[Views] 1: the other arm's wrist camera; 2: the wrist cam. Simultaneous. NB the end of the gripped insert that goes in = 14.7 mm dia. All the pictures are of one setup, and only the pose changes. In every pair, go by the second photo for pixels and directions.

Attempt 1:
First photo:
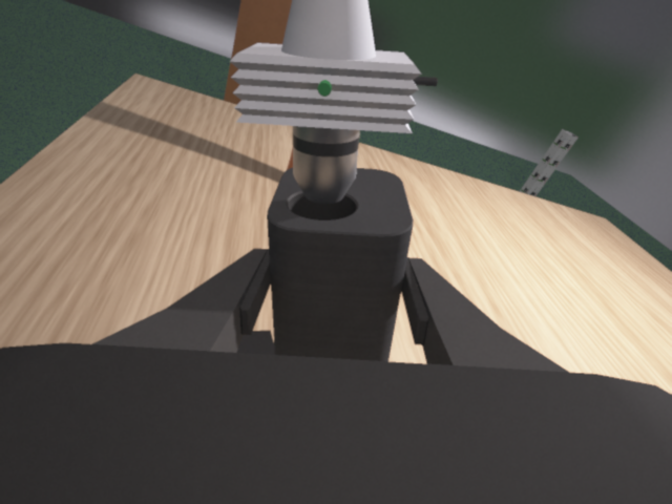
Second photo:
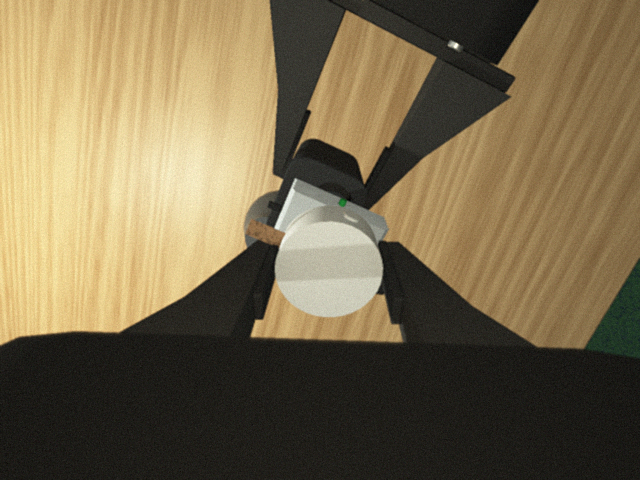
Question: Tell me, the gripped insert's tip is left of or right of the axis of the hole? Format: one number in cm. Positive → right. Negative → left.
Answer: -0.04

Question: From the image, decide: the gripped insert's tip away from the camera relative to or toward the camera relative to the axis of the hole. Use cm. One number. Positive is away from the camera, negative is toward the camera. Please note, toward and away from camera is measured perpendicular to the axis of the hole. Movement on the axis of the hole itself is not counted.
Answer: 0.01
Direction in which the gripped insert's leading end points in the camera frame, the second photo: [0.02, -0.40, 0.92]

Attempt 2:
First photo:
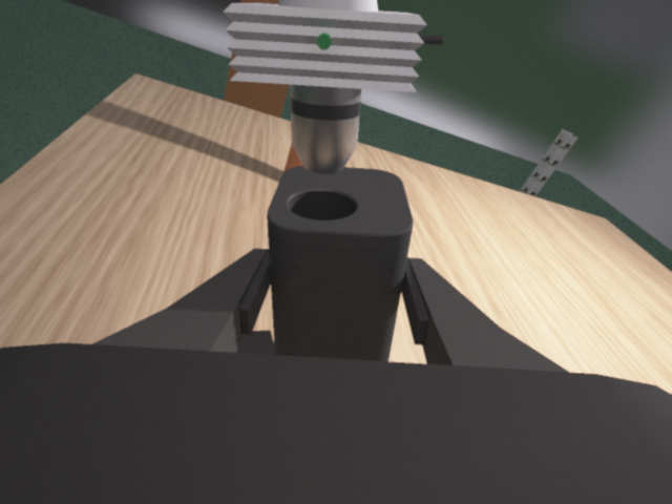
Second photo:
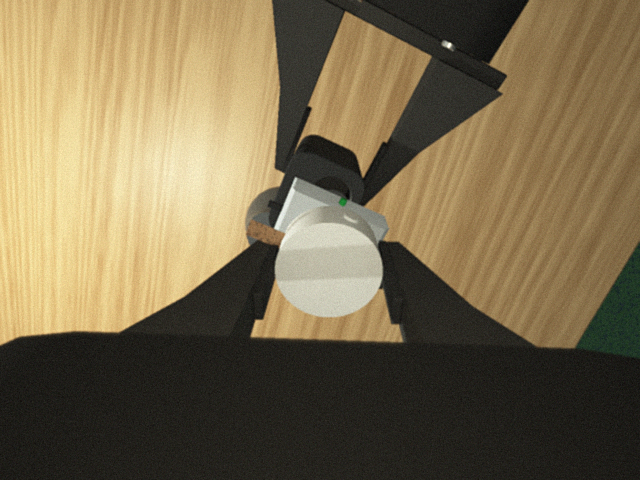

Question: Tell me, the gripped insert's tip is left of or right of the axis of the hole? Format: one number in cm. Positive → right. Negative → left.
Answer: 0.00

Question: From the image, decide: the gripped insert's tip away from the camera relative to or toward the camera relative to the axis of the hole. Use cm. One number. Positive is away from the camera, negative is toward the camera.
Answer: 0.00
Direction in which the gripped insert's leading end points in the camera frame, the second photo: [0.03, -0.41, 0.91]
